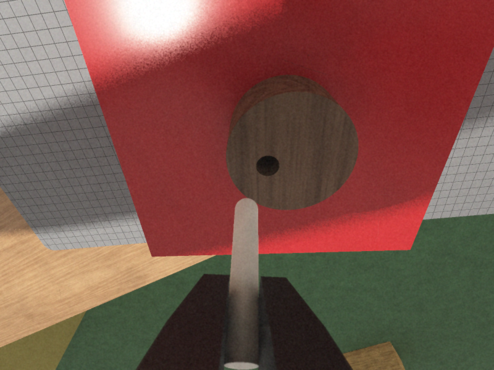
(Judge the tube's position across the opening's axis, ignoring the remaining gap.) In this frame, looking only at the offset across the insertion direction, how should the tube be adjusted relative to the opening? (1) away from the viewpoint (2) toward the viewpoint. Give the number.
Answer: 2

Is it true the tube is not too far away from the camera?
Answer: No

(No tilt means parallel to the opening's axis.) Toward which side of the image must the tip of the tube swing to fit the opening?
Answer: Left

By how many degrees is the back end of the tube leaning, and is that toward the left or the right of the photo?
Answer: 2°, toward the left.

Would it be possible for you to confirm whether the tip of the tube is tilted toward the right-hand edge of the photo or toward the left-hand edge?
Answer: It is tilted toward the right-hand edge.

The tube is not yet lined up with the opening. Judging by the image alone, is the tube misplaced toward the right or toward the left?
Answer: Toward the left

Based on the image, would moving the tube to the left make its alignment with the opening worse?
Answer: Yes

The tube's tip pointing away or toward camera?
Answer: toward
